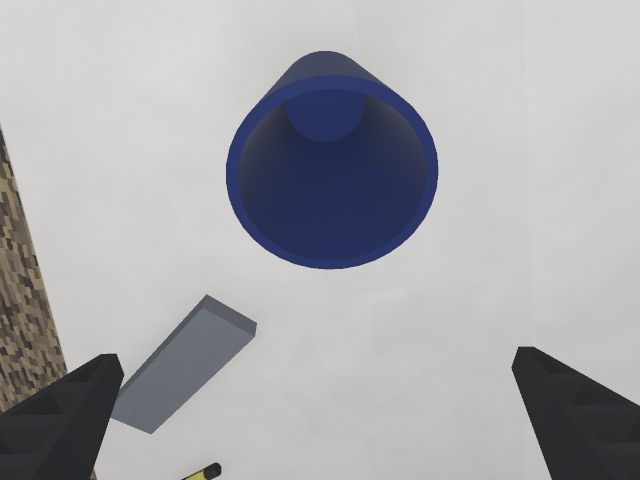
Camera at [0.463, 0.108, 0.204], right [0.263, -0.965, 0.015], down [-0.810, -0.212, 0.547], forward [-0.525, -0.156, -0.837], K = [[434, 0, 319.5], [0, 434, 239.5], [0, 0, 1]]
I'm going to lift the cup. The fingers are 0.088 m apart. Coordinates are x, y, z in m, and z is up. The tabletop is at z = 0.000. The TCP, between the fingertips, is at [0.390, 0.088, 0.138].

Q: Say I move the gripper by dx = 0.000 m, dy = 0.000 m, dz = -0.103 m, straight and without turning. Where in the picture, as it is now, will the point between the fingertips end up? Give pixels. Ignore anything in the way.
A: [315, 170]

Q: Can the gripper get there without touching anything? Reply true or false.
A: false

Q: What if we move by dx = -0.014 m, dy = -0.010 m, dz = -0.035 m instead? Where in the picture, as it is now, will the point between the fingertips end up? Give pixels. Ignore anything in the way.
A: [336, 306]

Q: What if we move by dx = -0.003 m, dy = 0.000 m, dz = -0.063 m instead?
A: [314, 224]
